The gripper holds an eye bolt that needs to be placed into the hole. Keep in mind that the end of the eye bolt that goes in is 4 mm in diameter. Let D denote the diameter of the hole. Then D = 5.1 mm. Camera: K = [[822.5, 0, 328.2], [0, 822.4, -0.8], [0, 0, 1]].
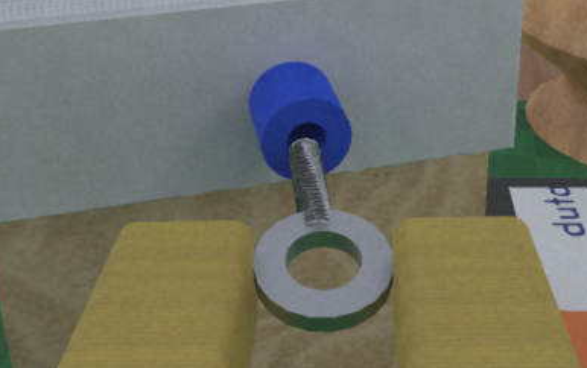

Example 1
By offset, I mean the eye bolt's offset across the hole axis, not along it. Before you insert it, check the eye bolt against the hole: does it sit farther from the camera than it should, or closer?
Farther
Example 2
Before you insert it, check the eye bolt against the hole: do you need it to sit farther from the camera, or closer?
Closer
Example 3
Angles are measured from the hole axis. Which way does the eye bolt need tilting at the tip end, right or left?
Left
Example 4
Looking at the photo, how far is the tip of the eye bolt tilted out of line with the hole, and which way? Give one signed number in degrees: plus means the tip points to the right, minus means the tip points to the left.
7.5°
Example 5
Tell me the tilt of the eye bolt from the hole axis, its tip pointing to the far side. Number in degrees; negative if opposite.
-6.4
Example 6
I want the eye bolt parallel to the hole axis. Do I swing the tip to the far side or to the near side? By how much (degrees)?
6.4 deg to the far side
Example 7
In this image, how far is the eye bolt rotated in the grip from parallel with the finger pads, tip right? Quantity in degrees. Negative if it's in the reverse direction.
-8.3
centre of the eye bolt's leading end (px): (304, 150)
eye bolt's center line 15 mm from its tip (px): (319, 240)
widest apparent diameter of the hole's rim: 41 px
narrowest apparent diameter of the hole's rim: 35 px
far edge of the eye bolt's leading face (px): (308, 161)
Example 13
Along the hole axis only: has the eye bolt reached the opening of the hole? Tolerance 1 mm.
yes
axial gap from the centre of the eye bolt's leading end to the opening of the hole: 0.5 mm
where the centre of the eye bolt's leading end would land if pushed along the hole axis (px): (303, 148)
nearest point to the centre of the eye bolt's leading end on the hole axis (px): (307, 142)
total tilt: 9.8 deg
